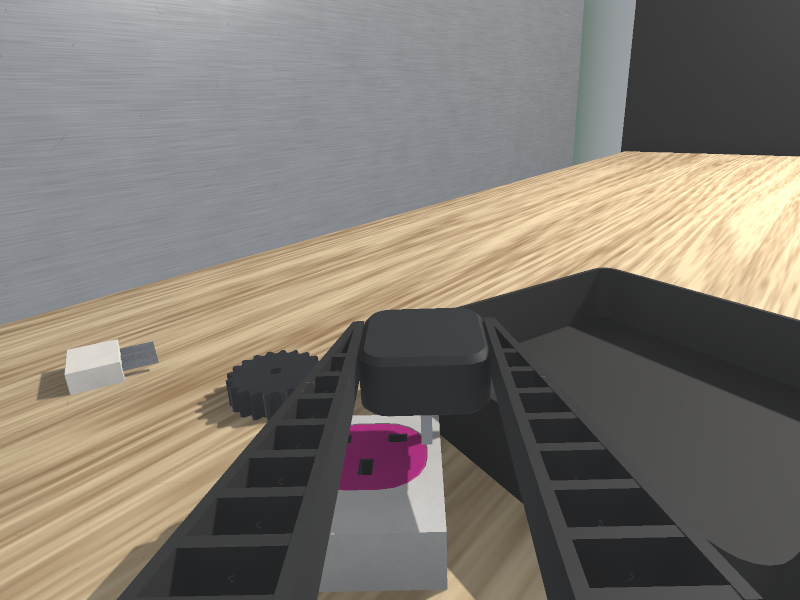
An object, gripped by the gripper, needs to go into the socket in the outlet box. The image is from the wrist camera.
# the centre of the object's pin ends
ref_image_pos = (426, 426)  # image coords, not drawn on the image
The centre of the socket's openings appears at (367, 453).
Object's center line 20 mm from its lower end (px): (425, 380)
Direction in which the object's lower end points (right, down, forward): [0.03, 0.93, 0.36]
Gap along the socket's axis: 7.5 mm
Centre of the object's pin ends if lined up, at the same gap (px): (366, 436)
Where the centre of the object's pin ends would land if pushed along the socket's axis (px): (427, 443)

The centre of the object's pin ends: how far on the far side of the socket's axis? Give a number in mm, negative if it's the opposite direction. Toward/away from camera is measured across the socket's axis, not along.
4.1

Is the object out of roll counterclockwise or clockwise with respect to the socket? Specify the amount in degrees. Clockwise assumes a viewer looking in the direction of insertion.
0°

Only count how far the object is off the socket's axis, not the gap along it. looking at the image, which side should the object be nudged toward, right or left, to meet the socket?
left

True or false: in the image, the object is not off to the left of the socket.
True
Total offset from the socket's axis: 23.3 mm
